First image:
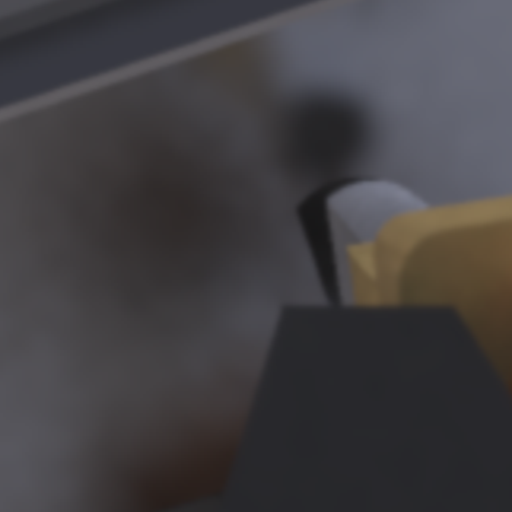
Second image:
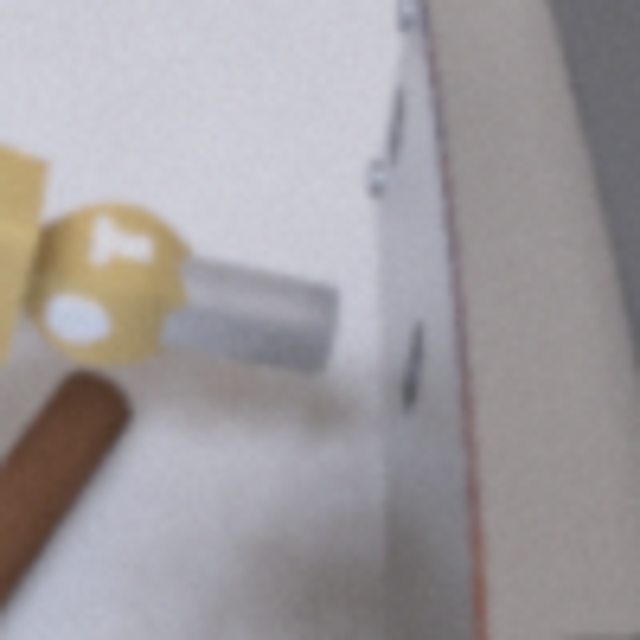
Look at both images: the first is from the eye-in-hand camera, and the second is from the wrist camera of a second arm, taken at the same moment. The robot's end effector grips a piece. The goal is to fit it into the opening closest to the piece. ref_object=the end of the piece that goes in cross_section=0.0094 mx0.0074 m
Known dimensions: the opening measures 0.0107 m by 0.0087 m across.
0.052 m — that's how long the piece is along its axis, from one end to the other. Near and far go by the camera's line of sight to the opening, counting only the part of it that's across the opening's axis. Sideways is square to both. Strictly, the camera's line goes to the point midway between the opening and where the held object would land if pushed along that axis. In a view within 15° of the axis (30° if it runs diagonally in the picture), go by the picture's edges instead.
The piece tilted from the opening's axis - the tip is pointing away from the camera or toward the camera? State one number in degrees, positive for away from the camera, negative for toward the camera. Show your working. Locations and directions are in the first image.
Tip at [371, 246]
10 mm back along its center line: [407, 287]
If it were straight, that would be at [405, 316]
The difference has a component of 24.4 px toward the camera
At about 14.07 px/mm, that's 24.4 / 14.07 = 1.7 mm
Its back end leans asin(1.7 / 10) = 10° that way, so its tip points away from the camera
So: 10

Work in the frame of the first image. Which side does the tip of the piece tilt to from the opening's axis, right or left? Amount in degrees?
Left, 5°

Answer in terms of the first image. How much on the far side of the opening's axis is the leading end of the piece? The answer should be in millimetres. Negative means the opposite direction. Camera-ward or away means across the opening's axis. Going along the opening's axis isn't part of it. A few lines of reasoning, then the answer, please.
The first image: tip at [371, 246], opening at [354, 242]
The second image: tip at [325, 330], opening at [411, 370]
Let g be the gap along the axis, d the offset away from the first image's camera, and s the offset to the right in the first image
s ≈ 1.0 mm
In the first image it looks 0.7 mm out along the axis: 0.48 g + 0.88 d - 0.01 s = 0.7
In the second image it looks 9.1 mm out along the axis: 0.99 g + 0.09 d - 0.12 s = 9.1
Solving: g = 9.7 mm, d = -4.5 mm
So: -4.5

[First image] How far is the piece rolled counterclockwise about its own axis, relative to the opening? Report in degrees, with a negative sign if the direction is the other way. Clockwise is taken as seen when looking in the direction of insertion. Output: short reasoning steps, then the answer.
Across its tip, its midline runs from [321, 254] to [422, 238]
Matched to the opening, that would run from [323, 263] to [419, 229]
So it's rolled about 11° clockwise
So: -11
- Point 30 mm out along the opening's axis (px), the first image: [458, 471]
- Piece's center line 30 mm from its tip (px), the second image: [31, 268]
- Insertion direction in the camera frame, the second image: [0.99, 0.11, -0.12]
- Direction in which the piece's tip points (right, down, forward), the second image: [0.98, 0.19, 0.06]
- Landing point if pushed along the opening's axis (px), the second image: [420, 341]
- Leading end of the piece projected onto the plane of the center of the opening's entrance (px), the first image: [344, 187]

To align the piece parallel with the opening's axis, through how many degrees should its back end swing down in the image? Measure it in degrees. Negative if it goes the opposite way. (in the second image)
5

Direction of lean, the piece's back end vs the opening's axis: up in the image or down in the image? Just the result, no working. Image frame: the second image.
Up
